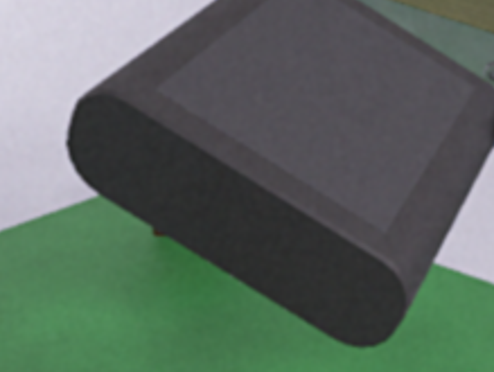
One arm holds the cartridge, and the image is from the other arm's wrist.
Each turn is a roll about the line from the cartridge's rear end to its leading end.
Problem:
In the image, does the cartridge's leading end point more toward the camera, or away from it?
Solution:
toward
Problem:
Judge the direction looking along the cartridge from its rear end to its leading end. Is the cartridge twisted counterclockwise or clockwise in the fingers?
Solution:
counterclockwise
